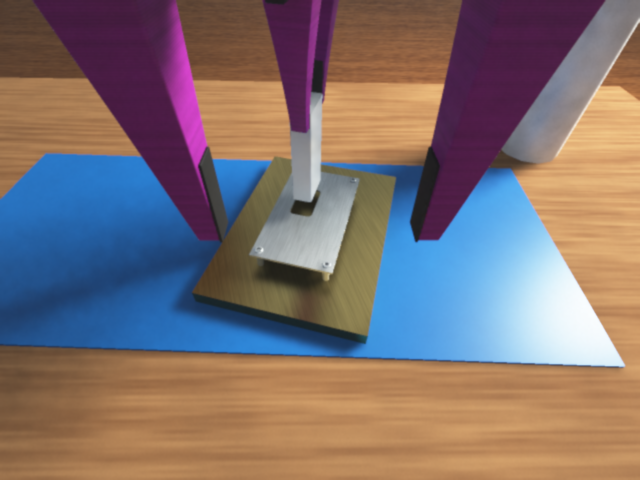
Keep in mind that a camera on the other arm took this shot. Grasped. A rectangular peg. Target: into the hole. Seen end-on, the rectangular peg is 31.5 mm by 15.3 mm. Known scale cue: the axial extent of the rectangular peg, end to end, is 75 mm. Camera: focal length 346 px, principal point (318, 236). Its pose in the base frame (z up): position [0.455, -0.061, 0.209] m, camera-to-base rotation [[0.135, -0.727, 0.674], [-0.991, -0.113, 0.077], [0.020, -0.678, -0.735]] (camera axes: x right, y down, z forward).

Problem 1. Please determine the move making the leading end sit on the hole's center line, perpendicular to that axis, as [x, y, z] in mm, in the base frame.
[0.2, 1.4, 0.0]

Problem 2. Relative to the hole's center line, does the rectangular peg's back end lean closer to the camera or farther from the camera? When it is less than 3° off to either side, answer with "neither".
neither

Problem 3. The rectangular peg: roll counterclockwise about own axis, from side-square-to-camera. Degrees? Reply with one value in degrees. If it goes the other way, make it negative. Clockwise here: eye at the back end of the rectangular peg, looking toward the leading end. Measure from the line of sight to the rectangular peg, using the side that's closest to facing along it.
-16

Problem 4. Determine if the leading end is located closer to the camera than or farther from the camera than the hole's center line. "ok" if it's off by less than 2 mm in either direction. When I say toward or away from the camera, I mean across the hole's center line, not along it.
ok

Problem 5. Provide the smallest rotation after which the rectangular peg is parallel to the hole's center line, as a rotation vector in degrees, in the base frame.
[0, 0, 0]

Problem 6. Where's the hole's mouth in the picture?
(305, 201)

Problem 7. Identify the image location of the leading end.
(307, 188)

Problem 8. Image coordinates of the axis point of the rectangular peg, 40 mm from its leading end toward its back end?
(306, 147)

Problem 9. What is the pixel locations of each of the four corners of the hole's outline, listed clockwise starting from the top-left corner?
(300, 187), (321, 190), (311, 217), (288, 213)

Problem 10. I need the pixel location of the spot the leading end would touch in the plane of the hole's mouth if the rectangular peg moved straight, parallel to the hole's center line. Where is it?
(307, 201)

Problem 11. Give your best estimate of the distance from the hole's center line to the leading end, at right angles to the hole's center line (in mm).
1 mm
